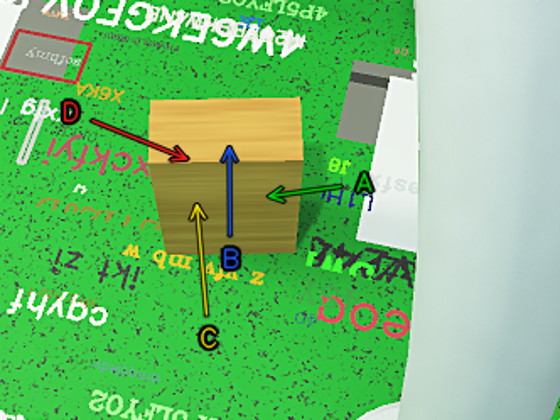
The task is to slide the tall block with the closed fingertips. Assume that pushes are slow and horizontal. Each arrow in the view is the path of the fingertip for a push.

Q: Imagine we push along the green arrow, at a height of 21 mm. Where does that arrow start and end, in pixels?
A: From [341, 186] to [269, 196]

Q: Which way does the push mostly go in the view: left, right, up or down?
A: left

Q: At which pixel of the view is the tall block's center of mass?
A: [228, 182]

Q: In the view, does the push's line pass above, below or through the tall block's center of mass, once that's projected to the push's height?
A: Through it

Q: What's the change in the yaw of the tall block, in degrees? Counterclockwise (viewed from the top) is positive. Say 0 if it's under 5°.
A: 0
